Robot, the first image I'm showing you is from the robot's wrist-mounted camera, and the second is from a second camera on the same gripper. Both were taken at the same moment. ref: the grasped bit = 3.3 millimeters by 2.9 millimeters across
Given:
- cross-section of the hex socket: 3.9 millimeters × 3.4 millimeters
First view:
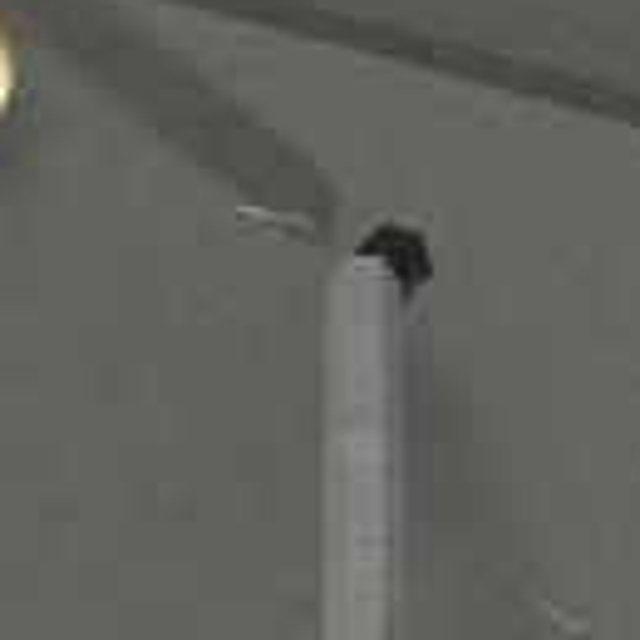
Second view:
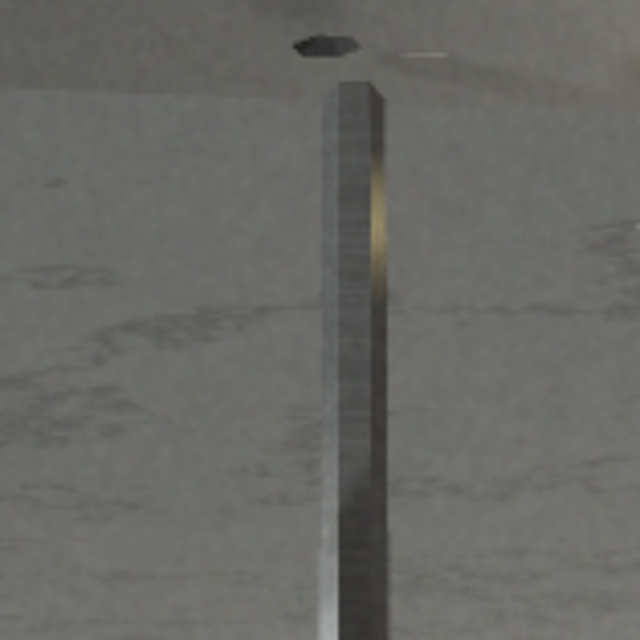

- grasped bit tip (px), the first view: (363, 280)
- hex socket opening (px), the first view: (394, 263)
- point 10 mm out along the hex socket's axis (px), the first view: (388, 315)
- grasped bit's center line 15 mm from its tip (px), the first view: (364, 475)
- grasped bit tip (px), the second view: (353, 96)
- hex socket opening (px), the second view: (326, 46)
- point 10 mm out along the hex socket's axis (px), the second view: (333, 232)
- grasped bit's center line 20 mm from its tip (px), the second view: (354, 423)
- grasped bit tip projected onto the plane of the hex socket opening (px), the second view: (352, 44)
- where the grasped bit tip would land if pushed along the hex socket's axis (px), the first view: (365, 266)
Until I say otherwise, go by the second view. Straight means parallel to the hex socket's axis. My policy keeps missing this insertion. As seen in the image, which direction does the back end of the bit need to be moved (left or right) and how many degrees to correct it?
Right, 2 degrees
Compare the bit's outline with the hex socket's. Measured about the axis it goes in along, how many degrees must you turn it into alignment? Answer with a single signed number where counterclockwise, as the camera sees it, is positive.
-14 degrees
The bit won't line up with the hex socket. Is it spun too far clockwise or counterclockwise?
It's spun 14° too far counterclockwise.
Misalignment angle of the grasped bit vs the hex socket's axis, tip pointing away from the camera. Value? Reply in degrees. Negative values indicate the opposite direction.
20
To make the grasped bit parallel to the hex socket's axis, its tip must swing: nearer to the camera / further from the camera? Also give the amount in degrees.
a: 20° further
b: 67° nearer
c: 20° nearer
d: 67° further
c
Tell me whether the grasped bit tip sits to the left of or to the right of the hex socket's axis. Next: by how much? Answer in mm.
1 mm right
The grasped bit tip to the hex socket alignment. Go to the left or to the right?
left
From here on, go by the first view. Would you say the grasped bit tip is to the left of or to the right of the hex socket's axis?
left
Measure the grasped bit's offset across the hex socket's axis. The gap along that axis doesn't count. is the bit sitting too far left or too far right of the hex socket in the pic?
too far left
